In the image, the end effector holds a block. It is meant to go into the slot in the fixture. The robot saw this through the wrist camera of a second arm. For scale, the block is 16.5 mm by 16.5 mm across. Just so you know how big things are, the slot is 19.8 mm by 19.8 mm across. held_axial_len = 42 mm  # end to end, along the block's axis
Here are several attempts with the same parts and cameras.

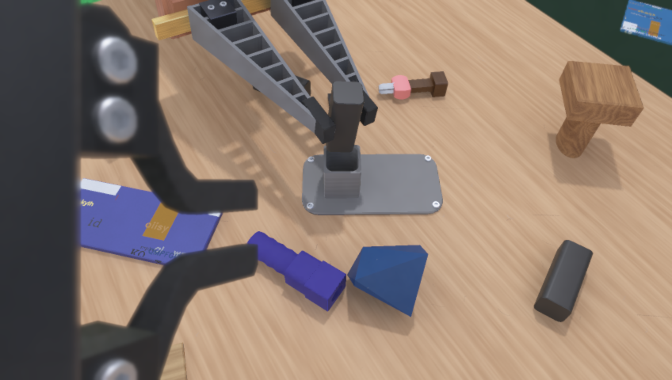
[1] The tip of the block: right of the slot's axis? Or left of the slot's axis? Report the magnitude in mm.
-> Left, 2.1 mm
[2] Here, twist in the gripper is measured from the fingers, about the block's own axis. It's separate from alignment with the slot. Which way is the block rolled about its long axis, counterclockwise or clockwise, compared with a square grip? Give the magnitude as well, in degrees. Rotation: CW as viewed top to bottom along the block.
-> Clockwise, 29 deg

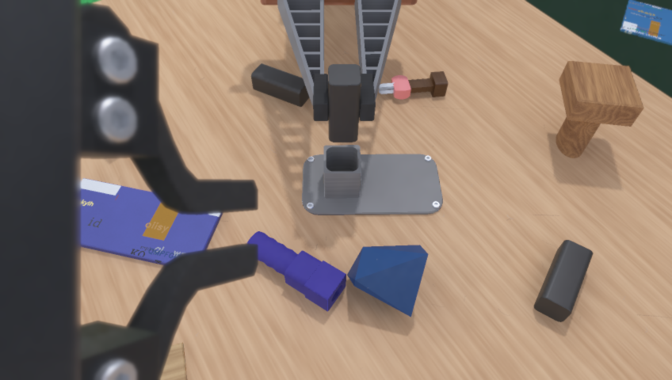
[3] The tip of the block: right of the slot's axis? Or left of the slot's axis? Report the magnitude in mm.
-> 0.0 mm
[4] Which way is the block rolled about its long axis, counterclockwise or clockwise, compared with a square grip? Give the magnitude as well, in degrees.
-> 0 deg

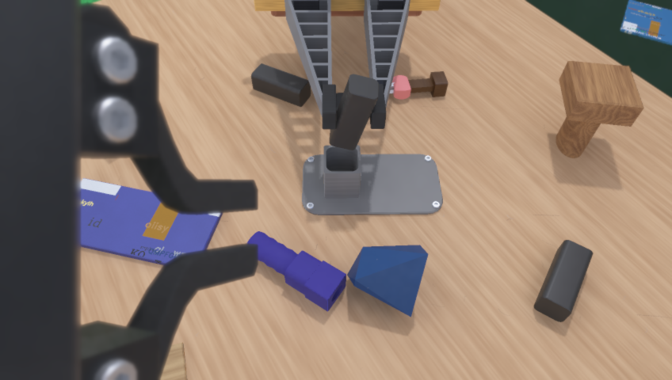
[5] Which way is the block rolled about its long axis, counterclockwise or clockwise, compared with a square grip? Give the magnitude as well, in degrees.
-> Clockwise, 4 deg

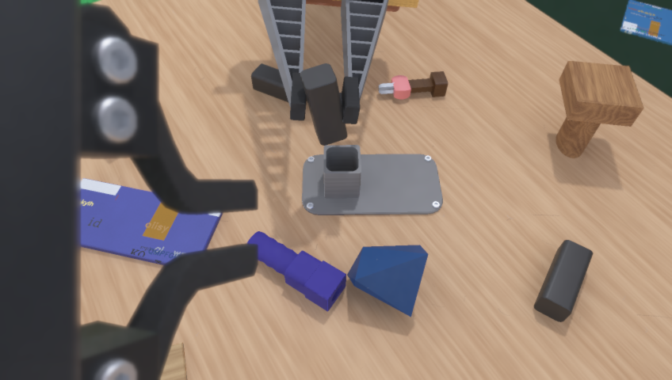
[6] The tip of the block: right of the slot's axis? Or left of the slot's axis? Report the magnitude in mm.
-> Left, 6.7 mm
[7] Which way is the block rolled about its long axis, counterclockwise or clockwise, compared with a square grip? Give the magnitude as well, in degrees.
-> Counterclockwise, 15 deg

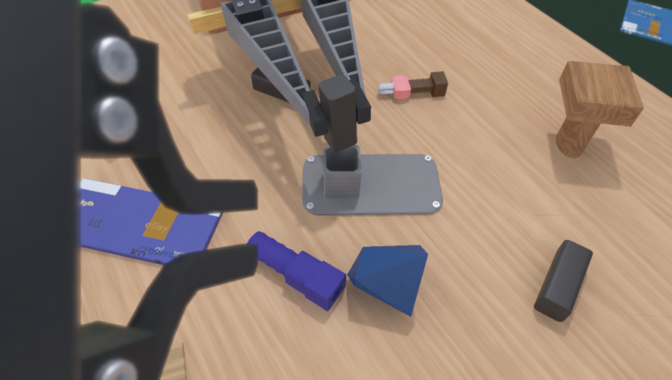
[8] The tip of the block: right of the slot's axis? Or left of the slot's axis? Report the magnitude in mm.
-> Left, 1.3 mm
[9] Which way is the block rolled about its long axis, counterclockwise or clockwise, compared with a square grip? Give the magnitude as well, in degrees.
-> Counterclockwise, 8 deg

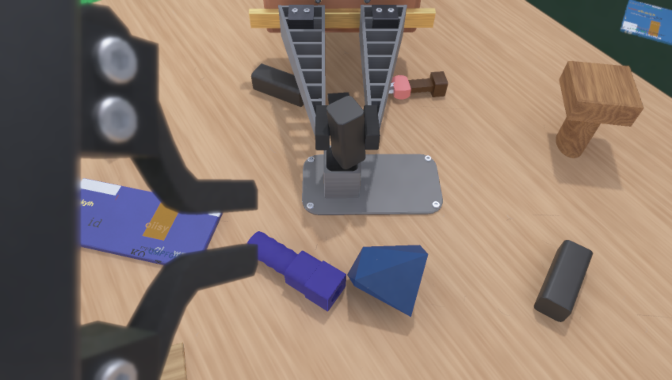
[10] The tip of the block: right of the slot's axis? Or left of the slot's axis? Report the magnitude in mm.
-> Right, 4.0 mm
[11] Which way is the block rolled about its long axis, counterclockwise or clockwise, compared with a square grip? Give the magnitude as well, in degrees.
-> Counterclockwise, 29 deg

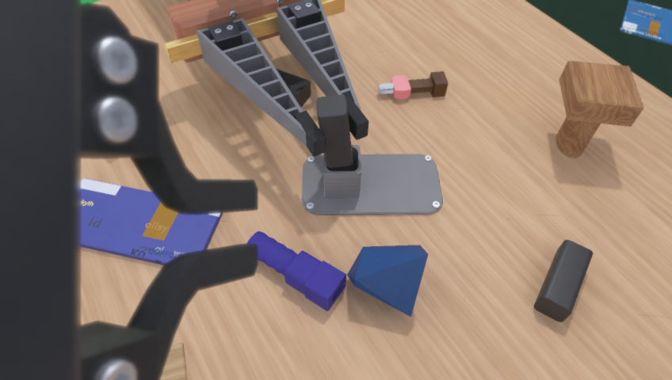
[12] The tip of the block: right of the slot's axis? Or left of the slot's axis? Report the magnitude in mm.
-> Left, 2.1 mm
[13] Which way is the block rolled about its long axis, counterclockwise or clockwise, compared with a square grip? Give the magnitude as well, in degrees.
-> Clockwise, 25 deg

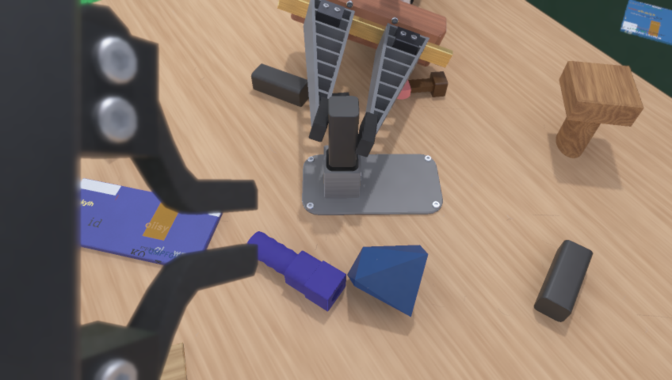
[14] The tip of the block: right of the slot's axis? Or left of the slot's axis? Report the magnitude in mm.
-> 0.0 mm
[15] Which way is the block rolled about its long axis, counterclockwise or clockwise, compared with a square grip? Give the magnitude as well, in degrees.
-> Counterclockwise, 11 deg
